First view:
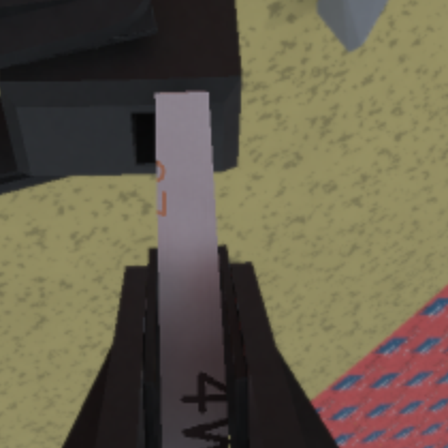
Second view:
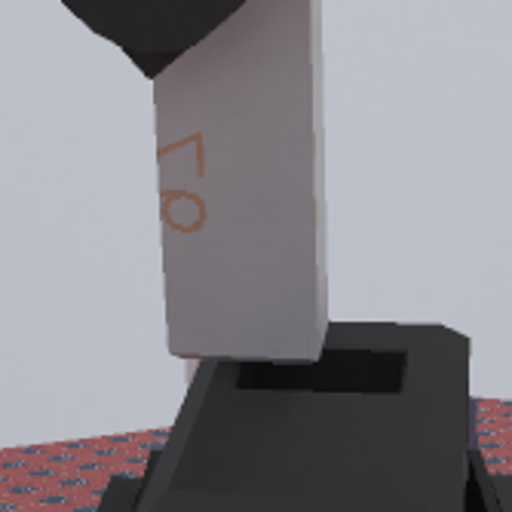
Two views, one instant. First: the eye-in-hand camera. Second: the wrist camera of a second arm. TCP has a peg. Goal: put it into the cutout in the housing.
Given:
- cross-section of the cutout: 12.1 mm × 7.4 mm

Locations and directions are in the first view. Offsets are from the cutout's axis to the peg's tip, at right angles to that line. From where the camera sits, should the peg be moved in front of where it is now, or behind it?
behind

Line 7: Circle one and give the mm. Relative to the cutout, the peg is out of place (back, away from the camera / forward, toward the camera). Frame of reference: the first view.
Forward, toward the camera, 5.9 mm

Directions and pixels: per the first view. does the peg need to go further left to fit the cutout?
yes

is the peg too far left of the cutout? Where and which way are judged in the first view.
no
